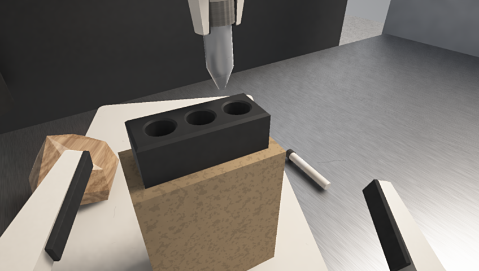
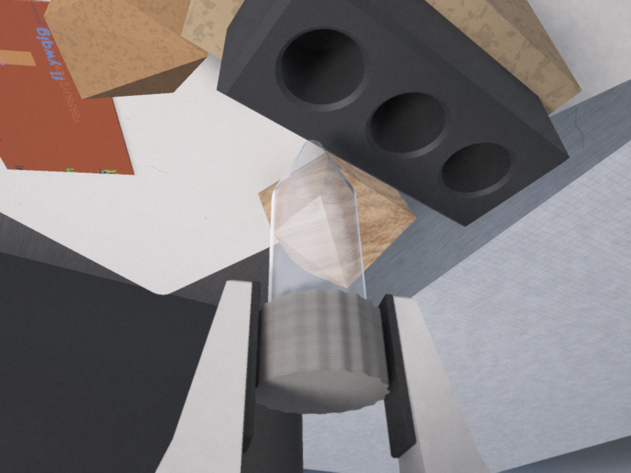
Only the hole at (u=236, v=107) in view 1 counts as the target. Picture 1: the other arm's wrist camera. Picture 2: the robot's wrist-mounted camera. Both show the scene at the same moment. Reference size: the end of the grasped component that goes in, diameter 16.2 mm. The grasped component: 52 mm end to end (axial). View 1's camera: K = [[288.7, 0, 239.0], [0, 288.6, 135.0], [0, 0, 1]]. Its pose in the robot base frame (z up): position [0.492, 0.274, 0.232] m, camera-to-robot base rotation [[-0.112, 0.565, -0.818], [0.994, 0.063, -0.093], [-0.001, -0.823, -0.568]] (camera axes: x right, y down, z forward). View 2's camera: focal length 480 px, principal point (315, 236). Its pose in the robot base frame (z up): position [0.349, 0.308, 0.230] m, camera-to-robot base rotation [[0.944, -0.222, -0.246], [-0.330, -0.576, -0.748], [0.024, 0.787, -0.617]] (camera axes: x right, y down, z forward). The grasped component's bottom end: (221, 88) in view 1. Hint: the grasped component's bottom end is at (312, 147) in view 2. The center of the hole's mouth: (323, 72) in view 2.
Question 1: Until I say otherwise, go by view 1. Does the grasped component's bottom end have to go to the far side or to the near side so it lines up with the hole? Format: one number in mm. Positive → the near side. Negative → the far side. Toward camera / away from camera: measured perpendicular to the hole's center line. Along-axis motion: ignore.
8
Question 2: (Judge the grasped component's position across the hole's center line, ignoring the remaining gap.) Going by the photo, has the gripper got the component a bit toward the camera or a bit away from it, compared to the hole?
A bit away from the camera, 8 mm.
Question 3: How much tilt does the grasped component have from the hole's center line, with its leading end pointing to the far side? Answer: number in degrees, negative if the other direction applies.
-1
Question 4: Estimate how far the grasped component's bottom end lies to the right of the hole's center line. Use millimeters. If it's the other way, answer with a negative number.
-9
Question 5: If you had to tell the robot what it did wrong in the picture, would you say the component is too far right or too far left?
I'd say it's too far left.
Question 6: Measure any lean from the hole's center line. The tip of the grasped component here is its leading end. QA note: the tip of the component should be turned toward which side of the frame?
Left
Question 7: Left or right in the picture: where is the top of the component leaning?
Left
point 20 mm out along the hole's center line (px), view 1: (236, 77)
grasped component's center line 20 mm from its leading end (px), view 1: (219, 57)
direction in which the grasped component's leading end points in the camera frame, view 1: [0.04, 0.83, 0.56]
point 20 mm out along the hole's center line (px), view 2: (326, 137)
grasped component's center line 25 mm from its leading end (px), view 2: (315, 245)
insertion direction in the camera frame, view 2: [-0.02, -0.79, 0.62]
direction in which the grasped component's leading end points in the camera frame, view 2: [-0.03, -0.81, 0.59]
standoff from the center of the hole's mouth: 9 mm
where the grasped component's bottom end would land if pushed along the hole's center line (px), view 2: (311, 119)
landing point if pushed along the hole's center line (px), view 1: (222, 101)
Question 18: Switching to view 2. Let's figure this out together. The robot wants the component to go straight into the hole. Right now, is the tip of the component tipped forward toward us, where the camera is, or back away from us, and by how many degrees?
Forward toward us, 2 degrees.
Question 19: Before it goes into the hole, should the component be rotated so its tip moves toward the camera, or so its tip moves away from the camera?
It should be rotated so its tip moves away from the camera.
